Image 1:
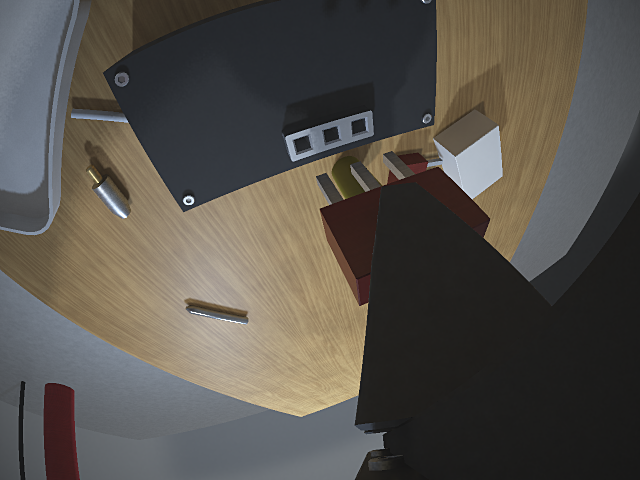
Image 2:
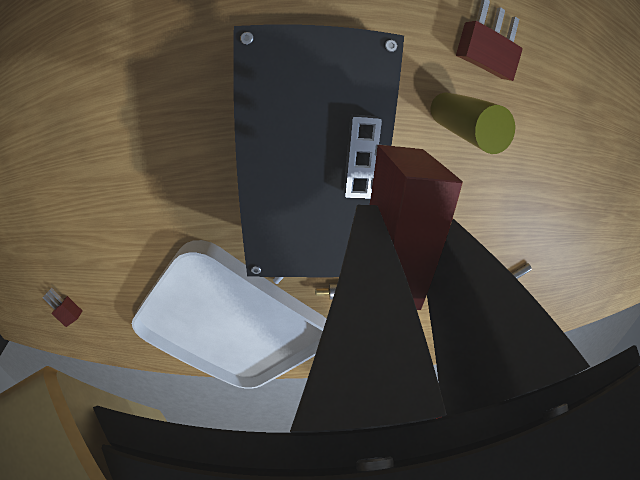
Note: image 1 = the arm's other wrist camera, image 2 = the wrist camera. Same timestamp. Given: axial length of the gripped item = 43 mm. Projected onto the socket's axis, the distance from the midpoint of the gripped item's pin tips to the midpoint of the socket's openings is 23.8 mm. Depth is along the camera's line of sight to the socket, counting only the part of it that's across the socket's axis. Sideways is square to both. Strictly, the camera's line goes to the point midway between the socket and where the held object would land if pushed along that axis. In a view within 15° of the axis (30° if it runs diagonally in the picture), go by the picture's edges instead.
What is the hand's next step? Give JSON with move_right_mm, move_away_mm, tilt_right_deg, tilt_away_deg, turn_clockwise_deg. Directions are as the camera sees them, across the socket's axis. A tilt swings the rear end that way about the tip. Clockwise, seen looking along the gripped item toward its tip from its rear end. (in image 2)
{"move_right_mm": 0.5, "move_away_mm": -0.7, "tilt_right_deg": 0, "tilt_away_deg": 0, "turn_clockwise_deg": 0}
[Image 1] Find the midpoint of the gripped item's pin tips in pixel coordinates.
(355, 167)
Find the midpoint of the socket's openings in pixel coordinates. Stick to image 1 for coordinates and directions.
(332, 135)
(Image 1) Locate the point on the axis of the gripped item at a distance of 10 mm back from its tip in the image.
(369, 184)
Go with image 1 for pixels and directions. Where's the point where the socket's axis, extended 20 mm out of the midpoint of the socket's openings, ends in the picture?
(353, 160)
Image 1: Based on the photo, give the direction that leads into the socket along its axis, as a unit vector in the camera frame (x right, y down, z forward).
[-0.33, -0.69, 0.64]
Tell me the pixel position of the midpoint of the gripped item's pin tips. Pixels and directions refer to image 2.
(375, 182)
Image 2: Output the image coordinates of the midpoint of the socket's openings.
(363, 159)
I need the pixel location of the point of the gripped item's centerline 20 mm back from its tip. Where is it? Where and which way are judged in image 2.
(391, 209)
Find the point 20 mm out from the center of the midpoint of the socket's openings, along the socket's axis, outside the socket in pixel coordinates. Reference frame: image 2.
(373, 176)
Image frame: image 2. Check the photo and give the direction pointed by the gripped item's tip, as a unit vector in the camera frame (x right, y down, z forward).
[-0.06, -0.55, 0.83]
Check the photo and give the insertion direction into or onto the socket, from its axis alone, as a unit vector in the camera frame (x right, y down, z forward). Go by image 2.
[-0.06, -0.55, 0.83]
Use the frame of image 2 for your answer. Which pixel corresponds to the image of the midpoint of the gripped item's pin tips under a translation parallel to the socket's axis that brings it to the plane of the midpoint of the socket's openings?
(362, 161)
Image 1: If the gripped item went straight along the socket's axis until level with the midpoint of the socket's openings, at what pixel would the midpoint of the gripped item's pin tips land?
(330, 135)
